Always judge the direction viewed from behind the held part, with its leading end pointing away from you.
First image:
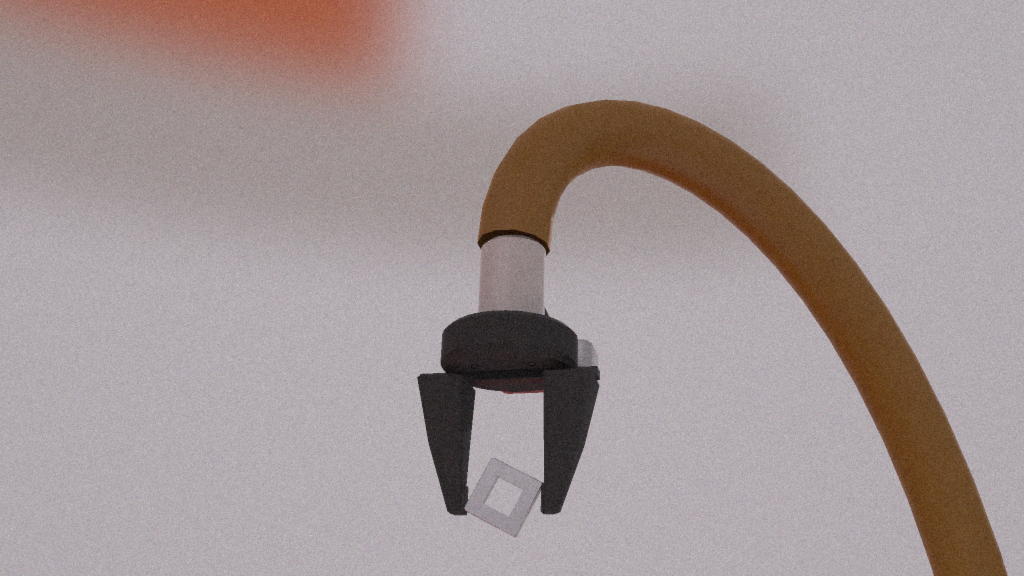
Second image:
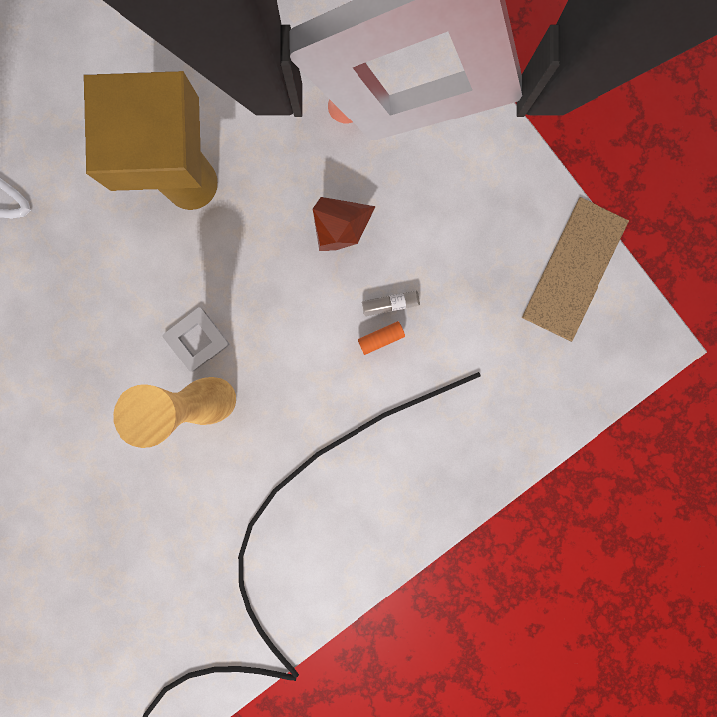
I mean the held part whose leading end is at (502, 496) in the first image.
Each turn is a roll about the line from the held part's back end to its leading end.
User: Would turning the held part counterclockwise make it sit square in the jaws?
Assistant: No

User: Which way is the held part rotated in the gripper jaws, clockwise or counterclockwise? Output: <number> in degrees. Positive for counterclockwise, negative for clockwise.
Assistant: 27
